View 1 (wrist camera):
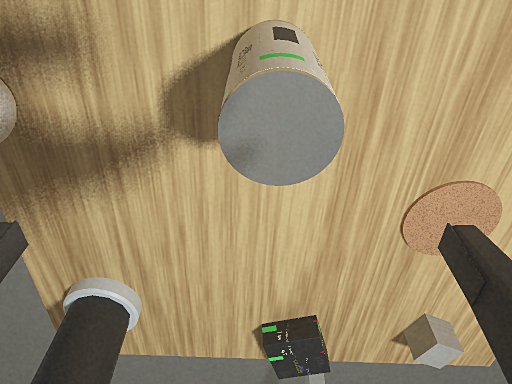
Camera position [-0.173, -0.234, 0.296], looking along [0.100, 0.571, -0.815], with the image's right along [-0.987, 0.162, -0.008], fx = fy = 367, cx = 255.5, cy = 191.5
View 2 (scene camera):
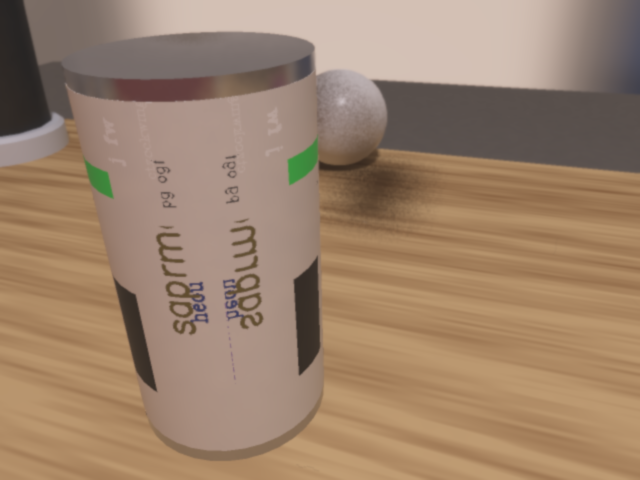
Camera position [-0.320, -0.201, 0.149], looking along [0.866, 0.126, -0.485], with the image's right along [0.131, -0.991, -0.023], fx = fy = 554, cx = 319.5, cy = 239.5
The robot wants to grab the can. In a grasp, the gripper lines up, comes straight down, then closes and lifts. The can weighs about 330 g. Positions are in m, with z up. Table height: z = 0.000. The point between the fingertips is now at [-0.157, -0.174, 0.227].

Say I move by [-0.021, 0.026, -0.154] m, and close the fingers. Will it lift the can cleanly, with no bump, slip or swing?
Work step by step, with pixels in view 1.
Open fingertips: [204, 94] and [372, 95]
Their height above the table: 0.074 m
Way in: clear.
The fingers overlap it by 0.048 m from their tips.
Width at the pads: 0.065 m
Once gripped, the pads press on it head-on.
Weight: about 330 g
Center of mass: [276, 92], 0.003 m horizontally from the middle of where it's gripped
The pads can hold that.
Answer: Yes

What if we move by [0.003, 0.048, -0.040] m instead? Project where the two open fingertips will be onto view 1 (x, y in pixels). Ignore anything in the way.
[129, 254] and [381, 256]
